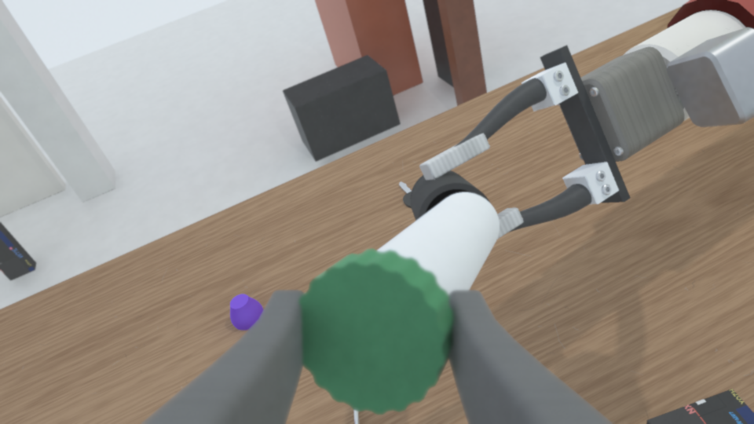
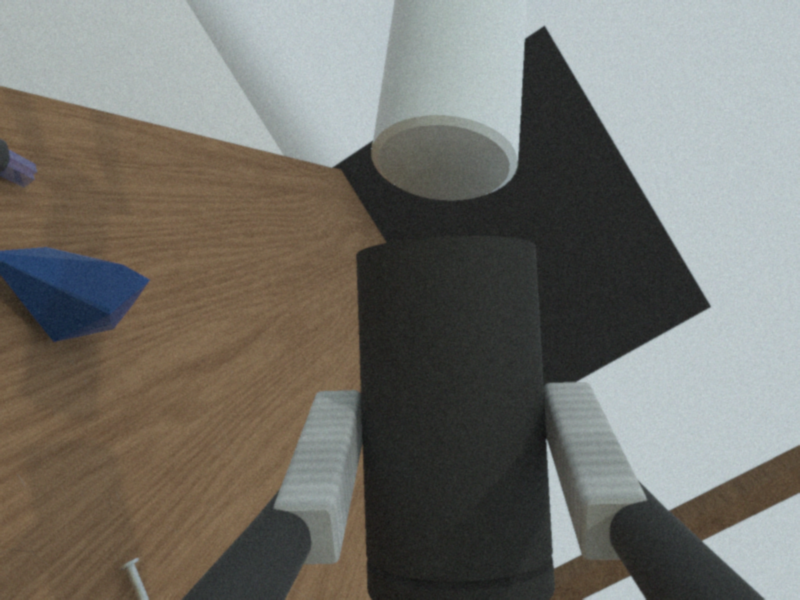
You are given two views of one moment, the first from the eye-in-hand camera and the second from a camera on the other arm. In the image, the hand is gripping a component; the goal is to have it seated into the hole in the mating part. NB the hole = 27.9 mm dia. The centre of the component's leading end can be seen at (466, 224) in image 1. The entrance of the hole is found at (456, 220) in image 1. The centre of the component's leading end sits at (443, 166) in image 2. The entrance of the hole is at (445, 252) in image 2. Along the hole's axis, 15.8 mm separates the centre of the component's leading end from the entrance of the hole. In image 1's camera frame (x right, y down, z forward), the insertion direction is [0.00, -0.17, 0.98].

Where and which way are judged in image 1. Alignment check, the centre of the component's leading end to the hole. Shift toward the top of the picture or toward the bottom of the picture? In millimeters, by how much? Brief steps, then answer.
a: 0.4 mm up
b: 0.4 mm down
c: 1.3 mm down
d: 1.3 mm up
Tip at (466, 224), hole at (456, 220)
Gap along the axis ≈ 15.8 mm
Pushed straight in, it lands at (460, 217)
Its miss has a component of 3.0 px toward the top of the picture
Scale that way ≈ 2.25 px/mm
Offset = 3.0 / 2.25 = 1.3 mm
Final answer: c
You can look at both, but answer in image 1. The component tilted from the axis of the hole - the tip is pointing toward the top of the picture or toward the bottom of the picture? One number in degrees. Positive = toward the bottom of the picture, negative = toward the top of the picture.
-1
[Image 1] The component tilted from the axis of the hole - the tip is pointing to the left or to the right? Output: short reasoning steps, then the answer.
Tip at (466, 224)
50 mm back along its center line: (438, 256)
If it were straight, that would be at (490, 255)
The difference has a component of 50.2 px to the left
At about 3.09 px/mm, that's 50.2 / 3.09 = 16.2 mm
Its back end leans asin(16.2 / 50) = 19° that way, so its tip points to the right
Final answer: Right
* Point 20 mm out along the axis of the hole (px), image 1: (463, 230)
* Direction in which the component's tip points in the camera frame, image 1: [0.32, -0.18, 0.93]
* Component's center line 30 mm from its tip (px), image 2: (456, 40)
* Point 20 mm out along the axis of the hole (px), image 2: (440, 148)
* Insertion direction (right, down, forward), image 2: [0.04, 1.00, -0.08]
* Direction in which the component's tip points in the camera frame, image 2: [-0.11, 0.92, -0.37]
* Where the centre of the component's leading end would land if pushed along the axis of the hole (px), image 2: (447, 250)
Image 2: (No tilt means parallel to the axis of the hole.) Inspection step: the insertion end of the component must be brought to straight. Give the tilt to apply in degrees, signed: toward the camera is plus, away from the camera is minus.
-18°
